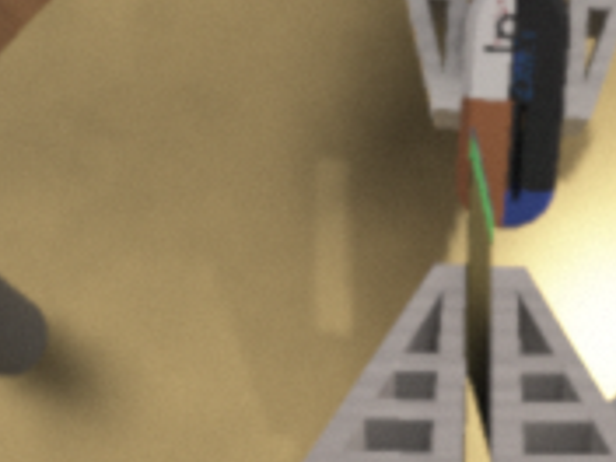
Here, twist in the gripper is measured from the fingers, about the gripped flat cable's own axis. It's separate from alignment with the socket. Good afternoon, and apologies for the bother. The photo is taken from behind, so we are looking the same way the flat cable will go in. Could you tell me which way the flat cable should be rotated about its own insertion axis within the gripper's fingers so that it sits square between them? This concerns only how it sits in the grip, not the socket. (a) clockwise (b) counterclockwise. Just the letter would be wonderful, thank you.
a
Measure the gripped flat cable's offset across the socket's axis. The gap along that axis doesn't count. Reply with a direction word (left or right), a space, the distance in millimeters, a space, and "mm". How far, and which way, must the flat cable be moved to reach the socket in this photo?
right 5 mm
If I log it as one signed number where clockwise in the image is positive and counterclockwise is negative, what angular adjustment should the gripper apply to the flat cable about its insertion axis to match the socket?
15°
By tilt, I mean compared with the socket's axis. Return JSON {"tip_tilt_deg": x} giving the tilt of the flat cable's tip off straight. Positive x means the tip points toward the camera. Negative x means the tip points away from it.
{"tip_tilt_deg": 9}
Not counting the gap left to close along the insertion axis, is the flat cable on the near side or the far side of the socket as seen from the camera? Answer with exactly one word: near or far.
far
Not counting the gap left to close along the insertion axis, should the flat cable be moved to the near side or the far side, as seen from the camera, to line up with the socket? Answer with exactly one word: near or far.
near
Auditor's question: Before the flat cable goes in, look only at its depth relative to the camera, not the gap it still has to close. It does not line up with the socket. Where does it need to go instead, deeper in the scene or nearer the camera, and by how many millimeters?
Nearer the camera, 2 mm
